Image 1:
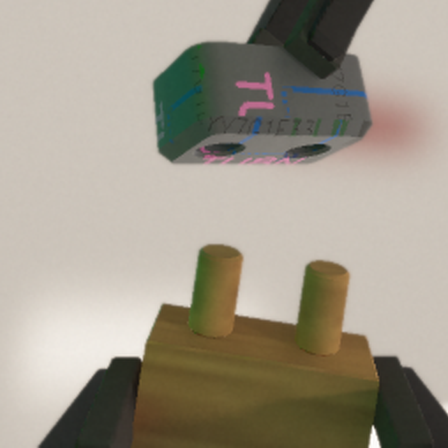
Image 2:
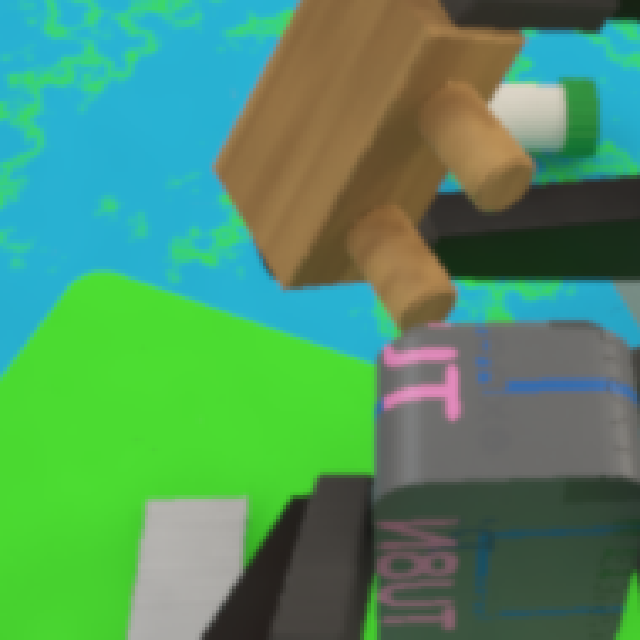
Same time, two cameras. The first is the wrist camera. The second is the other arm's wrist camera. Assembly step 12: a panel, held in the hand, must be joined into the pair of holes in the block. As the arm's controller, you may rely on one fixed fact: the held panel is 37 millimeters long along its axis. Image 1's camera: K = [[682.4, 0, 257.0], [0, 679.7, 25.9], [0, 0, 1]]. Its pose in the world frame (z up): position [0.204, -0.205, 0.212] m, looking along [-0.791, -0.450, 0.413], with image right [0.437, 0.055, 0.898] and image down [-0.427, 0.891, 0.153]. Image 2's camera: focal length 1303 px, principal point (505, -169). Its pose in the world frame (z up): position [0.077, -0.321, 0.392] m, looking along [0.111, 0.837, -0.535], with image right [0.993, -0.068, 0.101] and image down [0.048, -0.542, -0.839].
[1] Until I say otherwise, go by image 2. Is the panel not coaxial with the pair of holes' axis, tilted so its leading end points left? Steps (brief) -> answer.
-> Leading end at (468, 252)
30 mm back along its center line: (347, 83)
If it were straight, that would be at (460, 56)
The difference has a component of 113.4 px left
At about 7.63 px/mm, that's 113.4 / 7.63 = 14.9 mm
Its rear end leans asin(14.9 / 30) = 30° that way, so its leading end points right
Answer: no
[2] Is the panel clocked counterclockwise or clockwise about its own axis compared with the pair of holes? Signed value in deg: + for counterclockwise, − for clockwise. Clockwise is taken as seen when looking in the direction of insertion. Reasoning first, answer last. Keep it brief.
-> Across its leading end, its midline runs from (415, 338) to (524, 161)
Matched to the pair of holes, that would run from (466, 320) to (471, 176)
So it's rolled about 31° counterclockwise
Answer: 31
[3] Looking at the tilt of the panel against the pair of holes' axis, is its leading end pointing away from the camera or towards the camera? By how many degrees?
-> away, 1 deg
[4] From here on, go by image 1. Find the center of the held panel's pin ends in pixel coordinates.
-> (274, 259)
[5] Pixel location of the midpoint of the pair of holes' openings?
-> (264, 150)
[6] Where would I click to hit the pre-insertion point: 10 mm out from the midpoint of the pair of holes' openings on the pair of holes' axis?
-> (272, 204)
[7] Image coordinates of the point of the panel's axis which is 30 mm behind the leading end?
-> (250, 424)
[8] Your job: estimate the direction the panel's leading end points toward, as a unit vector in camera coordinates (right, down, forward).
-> [0.15, -0.99, -0.01]
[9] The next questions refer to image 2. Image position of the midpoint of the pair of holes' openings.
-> (494, 414)
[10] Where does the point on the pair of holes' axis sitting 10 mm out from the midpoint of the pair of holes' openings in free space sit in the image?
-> (489, 325)
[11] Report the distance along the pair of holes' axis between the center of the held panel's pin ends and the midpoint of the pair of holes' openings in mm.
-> 19.3 mm
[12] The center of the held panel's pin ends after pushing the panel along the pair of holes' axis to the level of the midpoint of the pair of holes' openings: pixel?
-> (475, 414)
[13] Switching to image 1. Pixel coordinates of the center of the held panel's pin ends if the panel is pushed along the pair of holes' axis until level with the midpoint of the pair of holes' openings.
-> (260, 153)
